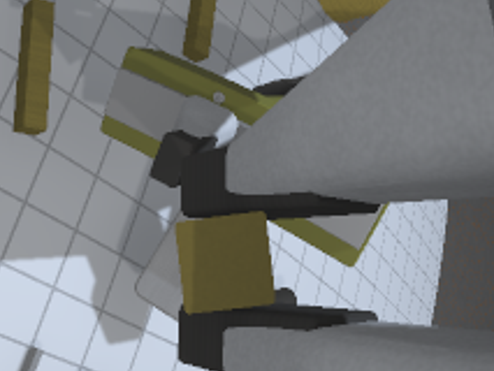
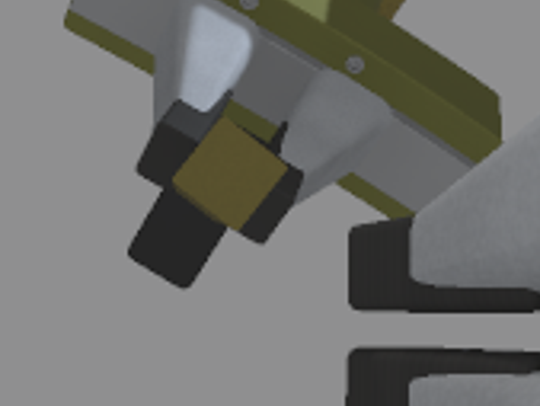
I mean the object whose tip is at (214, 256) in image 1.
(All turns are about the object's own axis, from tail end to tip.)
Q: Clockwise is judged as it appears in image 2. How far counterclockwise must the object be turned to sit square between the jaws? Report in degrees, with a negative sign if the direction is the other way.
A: 7.7
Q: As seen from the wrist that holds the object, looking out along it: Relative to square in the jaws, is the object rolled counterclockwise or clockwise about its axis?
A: Counterclockwise
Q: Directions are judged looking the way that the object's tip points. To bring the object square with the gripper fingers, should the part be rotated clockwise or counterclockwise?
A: Clockwise
